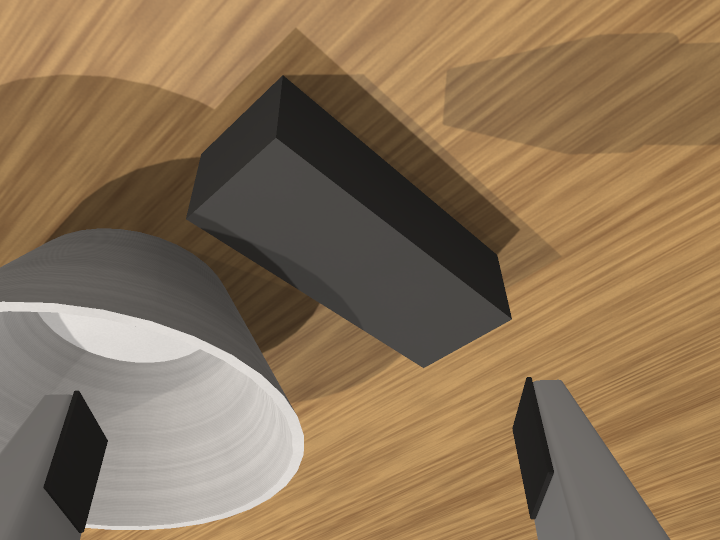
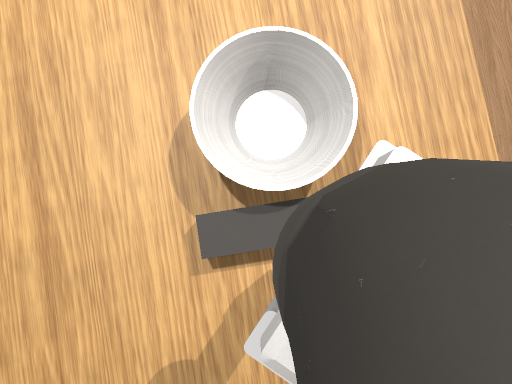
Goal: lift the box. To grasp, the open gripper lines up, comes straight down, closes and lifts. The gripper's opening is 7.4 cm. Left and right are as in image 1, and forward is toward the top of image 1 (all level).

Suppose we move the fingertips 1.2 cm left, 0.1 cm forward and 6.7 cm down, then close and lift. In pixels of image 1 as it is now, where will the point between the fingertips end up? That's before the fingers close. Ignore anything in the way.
(266, 170)

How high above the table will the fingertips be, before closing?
3.5 cm

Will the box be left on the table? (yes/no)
yes
